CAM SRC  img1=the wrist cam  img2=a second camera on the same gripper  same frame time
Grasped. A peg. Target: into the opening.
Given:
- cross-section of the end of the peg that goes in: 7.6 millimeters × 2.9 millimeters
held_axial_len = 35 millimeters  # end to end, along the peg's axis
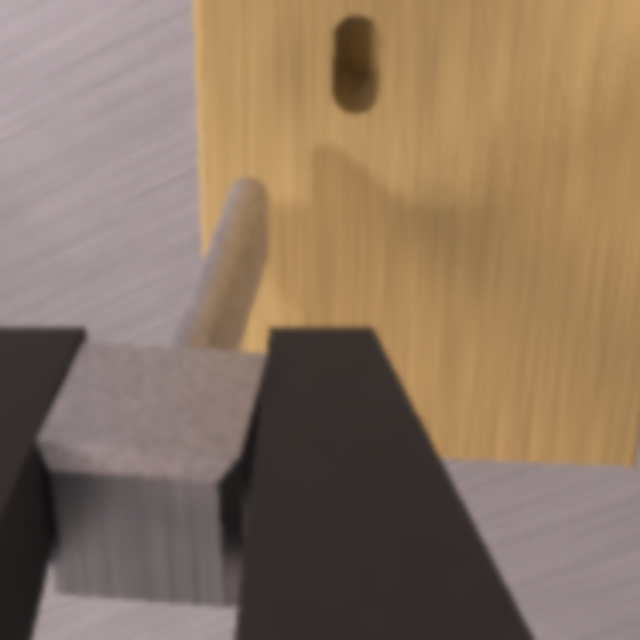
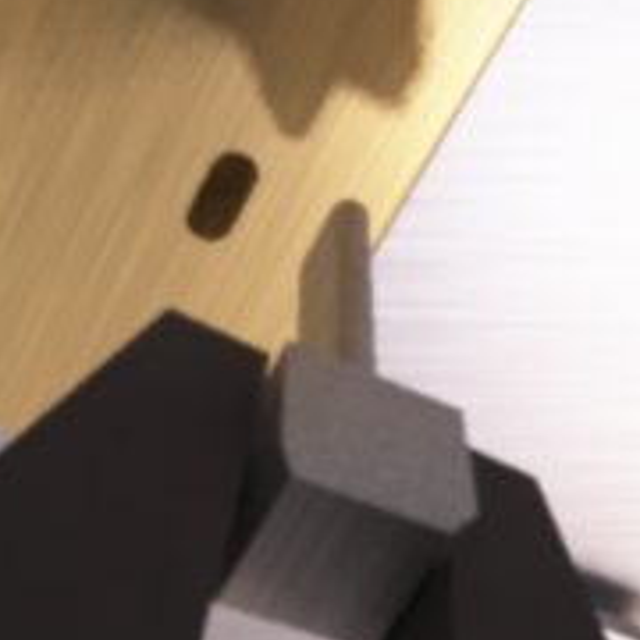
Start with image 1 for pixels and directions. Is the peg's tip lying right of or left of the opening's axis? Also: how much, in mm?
6.2 mm left

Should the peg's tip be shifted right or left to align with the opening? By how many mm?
6.2 mm right

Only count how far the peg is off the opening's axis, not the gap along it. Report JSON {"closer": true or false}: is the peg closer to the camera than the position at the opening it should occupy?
{"closer": false}

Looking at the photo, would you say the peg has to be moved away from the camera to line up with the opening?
No

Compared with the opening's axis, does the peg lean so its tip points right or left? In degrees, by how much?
3 deg right

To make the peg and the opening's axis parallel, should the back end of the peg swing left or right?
Right
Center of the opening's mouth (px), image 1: (356, 65)
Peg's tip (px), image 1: (249, 221)
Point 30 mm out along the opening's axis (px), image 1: (338, 240)
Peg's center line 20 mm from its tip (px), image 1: (197, 374)
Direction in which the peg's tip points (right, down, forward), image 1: [0.09, -0.48, 0.87]
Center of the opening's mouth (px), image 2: (221, 196)
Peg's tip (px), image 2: (334, 243)
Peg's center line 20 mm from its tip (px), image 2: (334, 398)
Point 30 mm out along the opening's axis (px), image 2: (158, 398)
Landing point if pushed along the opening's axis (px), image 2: (344, 164)
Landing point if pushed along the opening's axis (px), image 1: (267, 143)

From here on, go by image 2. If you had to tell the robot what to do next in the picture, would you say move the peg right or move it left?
I'd say move it left.

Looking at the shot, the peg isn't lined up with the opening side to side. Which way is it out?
Right
